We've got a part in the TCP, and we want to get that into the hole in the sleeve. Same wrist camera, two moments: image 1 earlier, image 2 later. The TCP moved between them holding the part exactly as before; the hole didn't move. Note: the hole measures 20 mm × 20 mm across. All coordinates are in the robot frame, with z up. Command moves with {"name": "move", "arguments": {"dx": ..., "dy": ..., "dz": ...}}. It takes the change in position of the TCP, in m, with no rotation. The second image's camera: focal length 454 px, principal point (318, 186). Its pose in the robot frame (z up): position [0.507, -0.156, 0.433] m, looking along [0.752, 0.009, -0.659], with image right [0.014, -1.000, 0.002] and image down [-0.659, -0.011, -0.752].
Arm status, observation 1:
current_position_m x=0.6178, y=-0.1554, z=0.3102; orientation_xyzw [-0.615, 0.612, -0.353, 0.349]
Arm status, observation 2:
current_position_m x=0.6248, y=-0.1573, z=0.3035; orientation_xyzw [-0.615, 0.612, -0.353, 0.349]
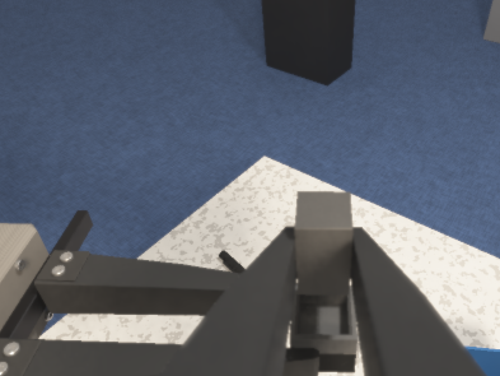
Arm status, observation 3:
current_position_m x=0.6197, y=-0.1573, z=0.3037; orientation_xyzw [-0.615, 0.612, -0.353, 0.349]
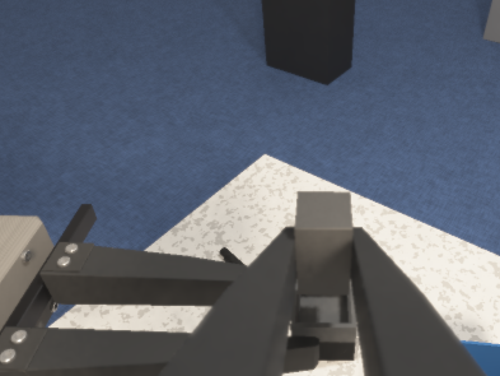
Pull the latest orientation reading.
[-0.615, 0.612, -0.353, 0.349]
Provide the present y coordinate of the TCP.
-0.1573 m
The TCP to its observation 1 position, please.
{"name": "move", "arguments": {"dx": -0.0019, "dy": 0.0019, "dz": 0.0065}}
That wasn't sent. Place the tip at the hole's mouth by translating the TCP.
{"name": "move", "arguments": {"dx": -0.0006, "dy": -0.0001, "dz": -0.0157}}
